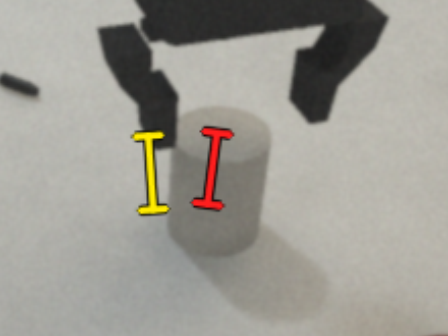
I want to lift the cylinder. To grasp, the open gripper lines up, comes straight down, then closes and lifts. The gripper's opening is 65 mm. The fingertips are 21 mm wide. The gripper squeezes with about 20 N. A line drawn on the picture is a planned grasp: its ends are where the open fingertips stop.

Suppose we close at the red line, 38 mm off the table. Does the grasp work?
Yes
